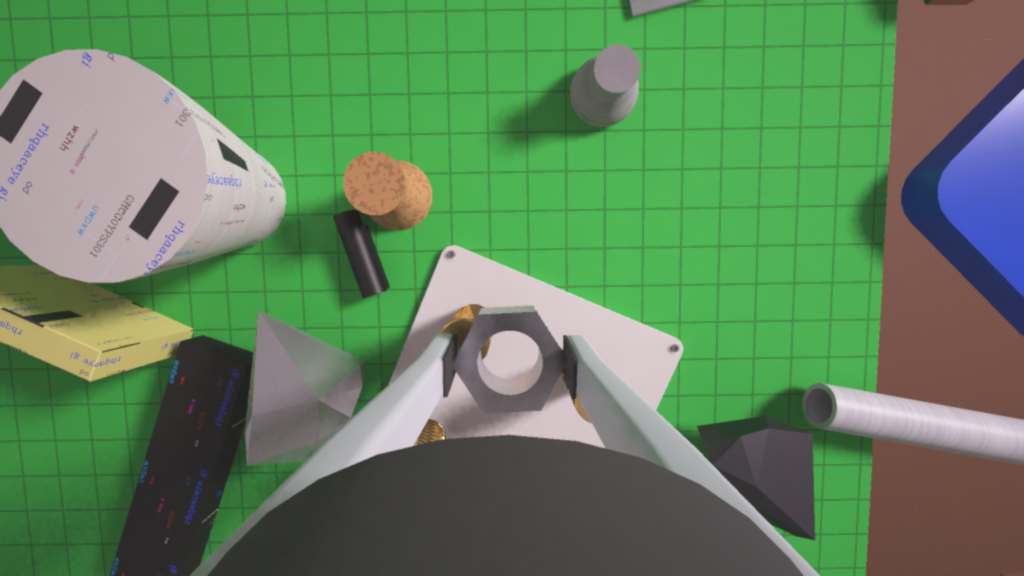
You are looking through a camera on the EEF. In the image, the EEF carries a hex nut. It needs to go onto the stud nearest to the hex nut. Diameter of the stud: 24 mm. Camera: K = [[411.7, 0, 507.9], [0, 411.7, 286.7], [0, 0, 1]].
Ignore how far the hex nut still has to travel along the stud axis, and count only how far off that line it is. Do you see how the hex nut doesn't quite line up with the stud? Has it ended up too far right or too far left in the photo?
It's ended up too far right.

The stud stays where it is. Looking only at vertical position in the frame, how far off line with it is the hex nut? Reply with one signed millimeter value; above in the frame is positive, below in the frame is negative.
-1.4 mm

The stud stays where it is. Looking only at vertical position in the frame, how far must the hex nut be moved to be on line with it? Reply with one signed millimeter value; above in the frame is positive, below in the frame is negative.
+1.4 mm
